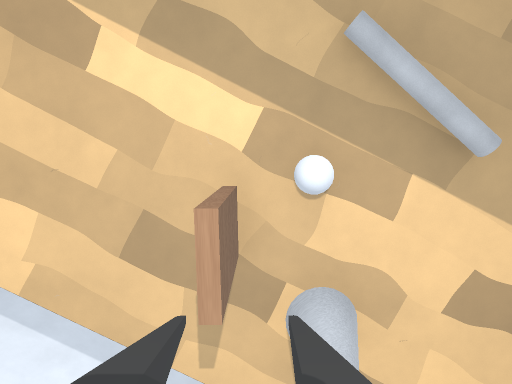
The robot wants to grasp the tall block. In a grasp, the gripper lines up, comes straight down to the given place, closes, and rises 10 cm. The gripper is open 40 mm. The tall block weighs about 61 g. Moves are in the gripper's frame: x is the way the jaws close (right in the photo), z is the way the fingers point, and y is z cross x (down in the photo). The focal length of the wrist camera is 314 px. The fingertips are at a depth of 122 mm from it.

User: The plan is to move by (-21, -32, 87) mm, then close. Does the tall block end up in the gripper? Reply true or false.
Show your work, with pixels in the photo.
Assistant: Open fingertips: (184, 204) and (245, 203)
Their height above the table: 79 mm
Way in: clear.
The fingers overlap it by 40 mm from their tips.
Width at the pads: 12 mm
Once gripped, the pads press on it head-on.
Weight: about 61 g
Center of mass: (222, 238), 29 mm horizontally from the middle of where it's gripped
The pads can hold that.
Answer: true
